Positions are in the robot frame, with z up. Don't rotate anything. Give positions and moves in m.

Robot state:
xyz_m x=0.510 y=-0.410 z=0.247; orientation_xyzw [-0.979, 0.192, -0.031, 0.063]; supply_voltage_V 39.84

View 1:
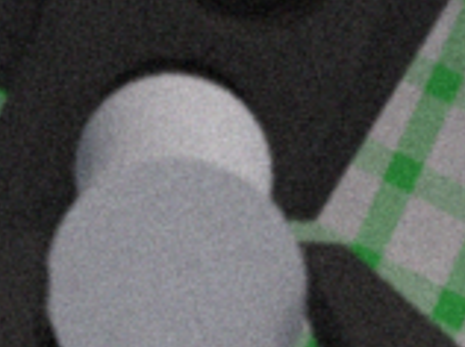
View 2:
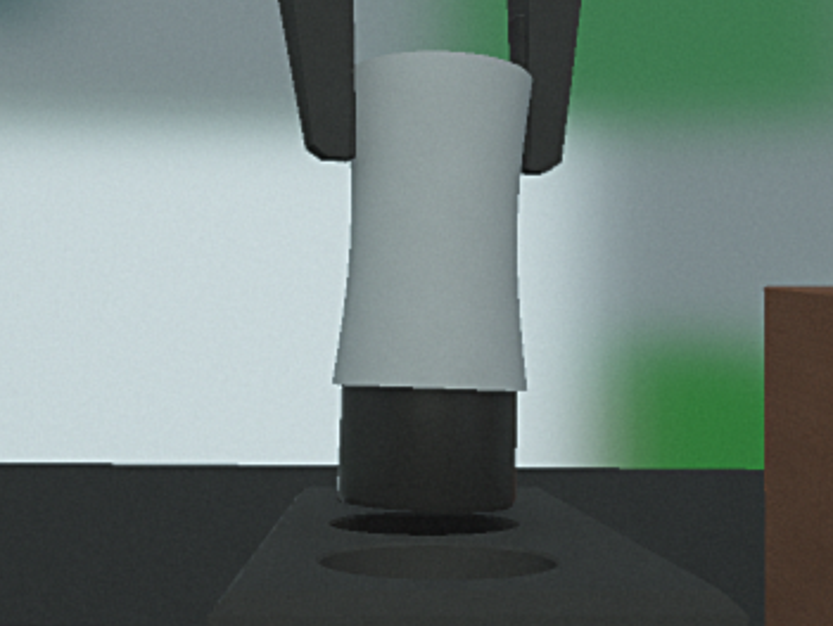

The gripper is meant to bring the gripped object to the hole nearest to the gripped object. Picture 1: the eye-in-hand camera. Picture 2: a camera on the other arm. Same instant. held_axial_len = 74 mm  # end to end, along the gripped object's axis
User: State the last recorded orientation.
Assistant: [-0.979, 0.192, -0.031, 0.063]
